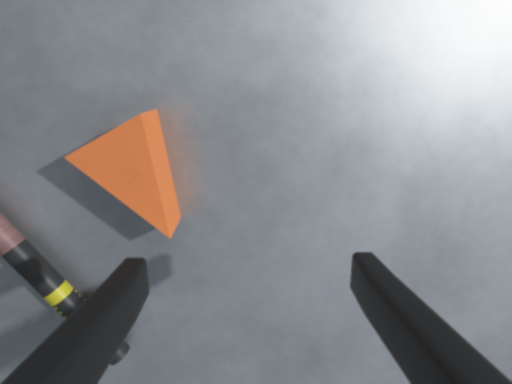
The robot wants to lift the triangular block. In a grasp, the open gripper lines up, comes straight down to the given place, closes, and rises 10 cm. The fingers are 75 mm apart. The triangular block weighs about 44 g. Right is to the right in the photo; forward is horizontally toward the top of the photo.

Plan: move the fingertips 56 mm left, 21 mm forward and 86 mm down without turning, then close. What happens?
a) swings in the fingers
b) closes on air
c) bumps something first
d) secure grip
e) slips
d

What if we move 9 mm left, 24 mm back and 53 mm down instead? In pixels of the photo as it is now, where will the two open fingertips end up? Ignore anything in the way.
(162, 265) and (303, 261)

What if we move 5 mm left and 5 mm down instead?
(139, 269) and (334, 264)

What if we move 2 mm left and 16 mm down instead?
(153, 257) and (335, 252)
